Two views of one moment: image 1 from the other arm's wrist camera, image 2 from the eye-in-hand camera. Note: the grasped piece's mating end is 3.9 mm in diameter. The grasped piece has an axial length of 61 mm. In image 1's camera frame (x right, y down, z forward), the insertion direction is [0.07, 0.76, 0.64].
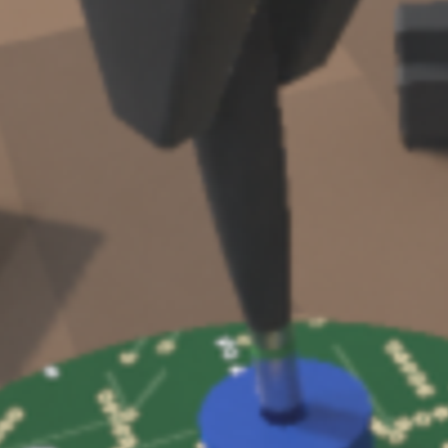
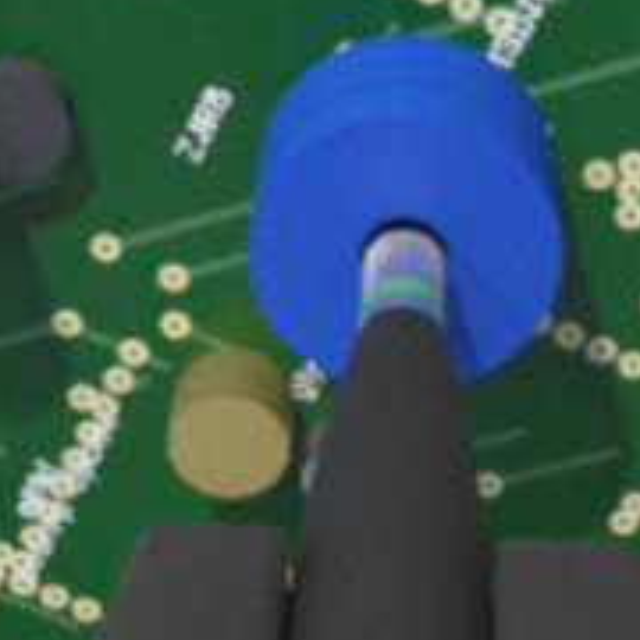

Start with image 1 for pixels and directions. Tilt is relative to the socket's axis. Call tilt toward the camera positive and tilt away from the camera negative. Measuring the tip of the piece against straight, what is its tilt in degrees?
+2.8°
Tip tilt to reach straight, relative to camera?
2.8° away from the camera.
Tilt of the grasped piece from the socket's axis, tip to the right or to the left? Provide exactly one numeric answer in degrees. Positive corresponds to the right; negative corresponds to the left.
2.7
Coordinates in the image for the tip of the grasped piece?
(282, 398)
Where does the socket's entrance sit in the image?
(285, 411)
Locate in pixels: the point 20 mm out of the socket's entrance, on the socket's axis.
(264, 222)
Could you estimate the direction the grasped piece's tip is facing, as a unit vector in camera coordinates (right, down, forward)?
[0.13, 0.79, 0.60]
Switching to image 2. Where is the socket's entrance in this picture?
(404, 257)
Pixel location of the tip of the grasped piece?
(404, 266)
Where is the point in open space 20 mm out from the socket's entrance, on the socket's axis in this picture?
(396, 488)
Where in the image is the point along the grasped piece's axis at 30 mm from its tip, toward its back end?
(390, 607)
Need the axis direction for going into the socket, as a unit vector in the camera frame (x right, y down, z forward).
[0.03, -0.48, 0.88]
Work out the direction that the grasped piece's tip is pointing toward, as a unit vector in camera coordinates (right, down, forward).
[0.03, -0.42, 0.91]
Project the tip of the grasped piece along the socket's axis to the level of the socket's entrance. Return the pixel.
(405, 253)
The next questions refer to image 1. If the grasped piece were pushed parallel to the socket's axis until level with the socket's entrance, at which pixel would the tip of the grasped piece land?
(283, 410)
